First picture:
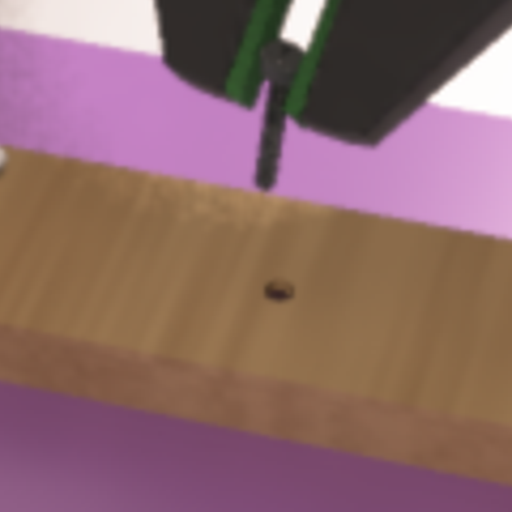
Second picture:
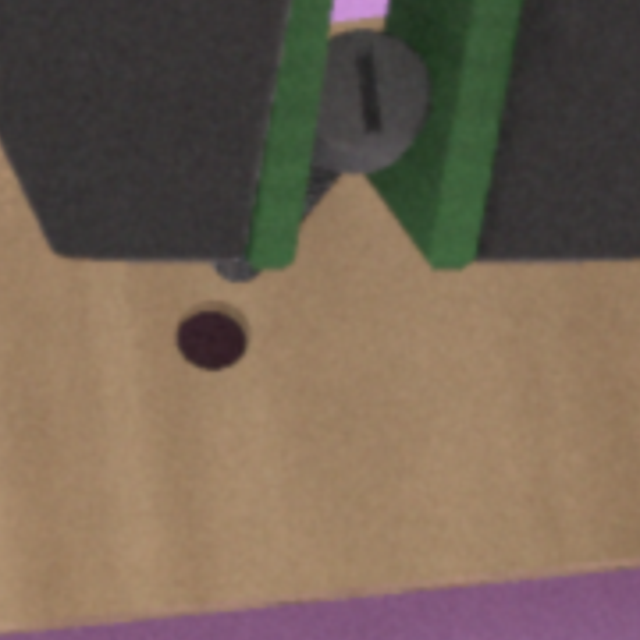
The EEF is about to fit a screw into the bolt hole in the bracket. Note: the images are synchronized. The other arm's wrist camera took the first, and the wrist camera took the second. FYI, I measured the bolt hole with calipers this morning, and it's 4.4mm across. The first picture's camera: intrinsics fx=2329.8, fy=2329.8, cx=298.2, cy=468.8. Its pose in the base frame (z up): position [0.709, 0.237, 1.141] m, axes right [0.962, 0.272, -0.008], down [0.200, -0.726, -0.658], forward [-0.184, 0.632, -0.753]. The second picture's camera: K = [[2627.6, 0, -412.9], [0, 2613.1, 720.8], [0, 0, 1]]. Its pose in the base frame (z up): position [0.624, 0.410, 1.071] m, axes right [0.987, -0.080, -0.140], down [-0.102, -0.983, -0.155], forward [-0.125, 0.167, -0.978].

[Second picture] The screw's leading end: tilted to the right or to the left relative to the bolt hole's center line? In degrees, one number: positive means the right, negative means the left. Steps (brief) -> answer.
Leading end at [237, 257]
20 mm back along its center line: [350, 111]
If it were straight, that would be at [284, 106]
The difference has a component of 65.2 px to the right
At about 23.59 px/mm, that's 65.2 / 23.59 = 2.8 mm
Its upper end leans asin(2.8 / 20) = 8° that way, so its leading end points to the left
So: -8

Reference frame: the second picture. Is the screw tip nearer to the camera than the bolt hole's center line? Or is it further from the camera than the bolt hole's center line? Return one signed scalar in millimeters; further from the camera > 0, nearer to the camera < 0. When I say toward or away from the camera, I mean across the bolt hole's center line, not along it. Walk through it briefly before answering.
The second picture: leading end at [237, 257], bolt hole at [213, 335]
The first picture: leading end at [264, 183], bolt hole at [279, 290]
Let g be the gap along the axis, d the offset away from the second picture's camera, and s the offset to the right in the second picture
s ≈ 0.0 mm
In the second picture it looks 4.1 mm out along the axis: 0.31 g + 0.95 d = 4.1
In the first picture it looks 13.8 mm out along the axis: 0.71 g + 0.54 d - 0.45 s = 13.8
Solving: g = 21.5 mm, d = -2.7 mm
So: -2.7
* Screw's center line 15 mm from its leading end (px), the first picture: [277, 98]
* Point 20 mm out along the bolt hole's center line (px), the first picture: [277, 180]
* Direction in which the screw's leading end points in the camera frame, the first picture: [-0.12, 0.60, 0.79]
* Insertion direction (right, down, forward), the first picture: [0.01, 0.66, 0.75]
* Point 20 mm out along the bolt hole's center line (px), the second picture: [249, 219]
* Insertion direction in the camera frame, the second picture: [0.14, 0.15, 0.98]
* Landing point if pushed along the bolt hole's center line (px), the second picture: [200, 375]
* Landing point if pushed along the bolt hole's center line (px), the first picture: [267, 300]

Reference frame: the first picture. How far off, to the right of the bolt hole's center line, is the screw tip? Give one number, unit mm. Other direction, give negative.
-1.6

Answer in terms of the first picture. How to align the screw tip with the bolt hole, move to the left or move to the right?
Right
